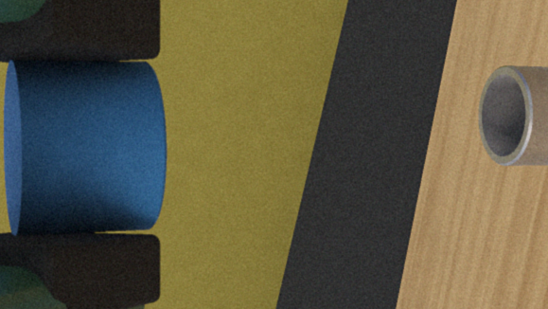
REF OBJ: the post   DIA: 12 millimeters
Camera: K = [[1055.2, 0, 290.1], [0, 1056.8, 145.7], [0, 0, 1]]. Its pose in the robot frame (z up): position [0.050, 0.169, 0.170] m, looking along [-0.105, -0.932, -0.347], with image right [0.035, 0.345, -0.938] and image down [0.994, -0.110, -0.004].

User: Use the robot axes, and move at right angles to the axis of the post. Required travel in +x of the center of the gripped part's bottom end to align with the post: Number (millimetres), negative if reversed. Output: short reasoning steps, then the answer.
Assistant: Move down in the image ≈ -3.8 mm, along [0.99, -0.13, 0.00]
Move away from the camera ≈ -0.2 mm, along [-0.13, -0.99, 0.00]
x: -3.8 × 0.99 + -0.2 × -0.13 = -3.7 mm
=> -3.7
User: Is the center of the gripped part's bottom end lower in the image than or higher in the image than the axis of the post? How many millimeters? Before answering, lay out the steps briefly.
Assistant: Leading end at (147, 145), post at (502, 115)
Gap along the axis ≈ 43.1 mm
Pushed straight on, it lands at (501, 146)
Its miss has a component of 31.4 px down in the image
Scale that way ≈ 8.37 px/mm
Offset = 31.4 / 8.37 = 3.8 mm
=> Lower, 3.8 mm
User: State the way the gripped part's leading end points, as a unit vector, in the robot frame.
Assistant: [-0.02, 0.00, -1.00]
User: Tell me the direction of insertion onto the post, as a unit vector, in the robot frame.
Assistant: [0.00, 0.00, -1.00]
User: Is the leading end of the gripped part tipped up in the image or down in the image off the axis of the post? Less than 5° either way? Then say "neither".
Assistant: neither
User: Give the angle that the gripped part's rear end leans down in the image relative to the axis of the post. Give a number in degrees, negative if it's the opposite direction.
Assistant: 1
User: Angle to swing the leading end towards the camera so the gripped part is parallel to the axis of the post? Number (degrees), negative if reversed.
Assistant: 0
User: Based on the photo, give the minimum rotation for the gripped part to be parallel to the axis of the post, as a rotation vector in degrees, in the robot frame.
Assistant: [0, -1, 0]
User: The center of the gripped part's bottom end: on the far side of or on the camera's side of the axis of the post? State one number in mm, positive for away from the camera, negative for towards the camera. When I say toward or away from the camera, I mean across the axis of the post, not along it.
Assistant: 0.2
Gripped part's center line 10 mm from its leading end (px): (51, 147)
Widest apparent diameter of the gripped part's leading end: 168 px
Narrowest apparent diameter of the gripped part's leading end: 37 px
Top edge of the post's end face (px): (503, 65)
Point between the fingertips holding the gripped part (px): (89, 147)
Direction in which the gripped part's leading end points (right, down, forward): [0.94, -0.02, 0.35]
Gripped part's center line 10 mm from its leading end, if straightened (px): (51, 145)
